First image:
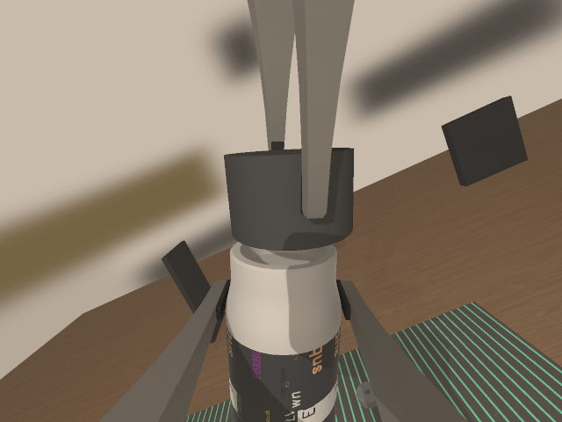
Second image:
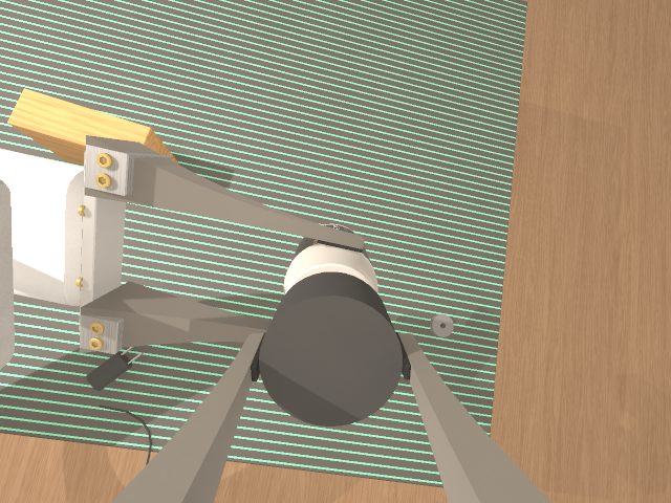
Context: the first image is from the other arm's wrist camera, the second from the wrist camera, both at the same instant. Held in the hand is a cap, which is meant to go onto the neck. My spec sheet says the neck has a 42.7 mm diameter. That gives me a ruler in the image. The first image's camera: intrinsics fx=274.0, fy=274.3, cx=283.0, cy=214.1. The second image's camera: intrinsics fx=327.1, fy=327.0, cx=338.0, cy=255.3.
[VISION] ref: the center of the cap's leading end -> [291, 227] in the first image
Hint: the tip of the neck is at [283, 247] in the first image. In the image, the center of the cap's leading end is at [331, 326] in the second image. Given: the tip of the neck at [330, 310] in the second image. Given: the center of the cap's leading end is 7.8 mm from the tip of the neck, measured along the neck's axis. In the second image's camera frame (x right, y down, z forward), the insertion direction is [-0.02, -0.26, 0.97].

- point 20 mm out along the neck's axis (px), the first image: [283, 198]
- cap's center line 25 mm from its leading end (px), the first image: [289, 164]
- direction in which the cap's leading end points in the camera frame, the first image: [0.05, 0.96, 0.26]
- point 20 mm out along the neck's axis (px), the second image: [330, 332]
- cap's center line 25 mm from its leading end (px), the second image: [331, 356]
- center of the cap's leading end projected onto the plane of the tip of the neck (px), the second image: [331, 317]
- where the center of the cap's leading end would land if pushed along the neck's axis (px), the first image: [291, 246]

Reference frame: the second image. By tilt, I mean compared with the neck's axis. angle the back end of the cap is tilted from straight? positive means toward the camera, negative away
+3°

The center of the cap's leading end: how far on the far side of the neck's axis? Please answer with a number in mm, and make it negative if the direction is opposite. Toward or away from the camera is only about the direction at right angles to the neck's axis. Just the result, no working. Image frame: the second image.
3.6

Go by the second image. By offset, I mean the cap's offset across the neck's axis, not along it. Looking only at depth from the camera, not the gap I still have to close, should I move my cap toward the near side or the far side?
Toward the near side.

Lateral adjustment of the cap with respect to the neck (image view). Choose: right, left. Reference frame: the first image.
Left

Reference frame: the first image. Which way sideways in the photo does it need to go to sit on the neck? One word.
left

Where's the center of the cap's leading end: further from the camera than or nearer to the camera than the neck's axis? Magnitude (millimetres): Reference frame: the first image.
further, 1.3 mm

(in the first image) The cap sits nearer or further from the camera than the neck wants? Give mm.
Further, 1.3 mm.

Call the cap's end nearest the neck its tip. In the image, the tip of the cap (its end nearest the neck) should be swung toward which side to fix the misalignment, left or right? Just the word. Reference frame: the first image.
left

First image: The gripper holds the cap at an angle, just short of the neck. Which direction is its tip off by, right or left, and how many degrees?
Right, 3 degrees
